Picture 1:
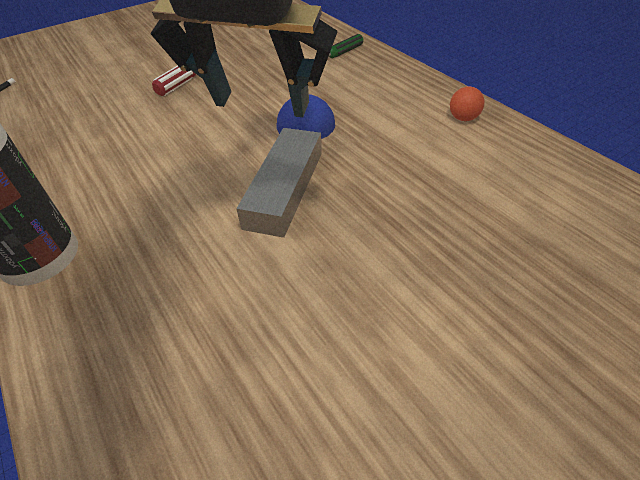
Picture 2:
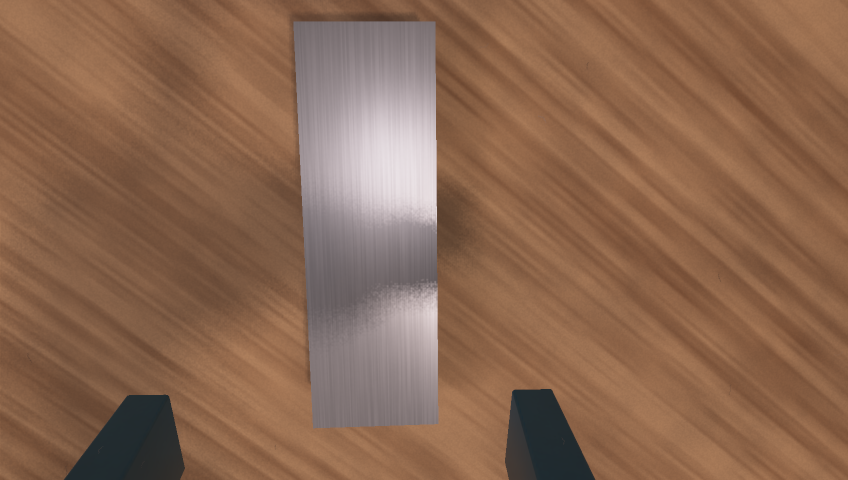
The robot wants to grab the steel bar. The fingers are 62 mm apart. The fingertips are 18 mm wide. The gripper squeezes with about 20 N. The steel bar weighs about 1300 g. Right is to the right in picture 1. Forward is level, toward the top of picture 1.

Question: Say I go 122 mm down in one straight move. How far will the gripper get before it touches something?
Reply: About 110 mm
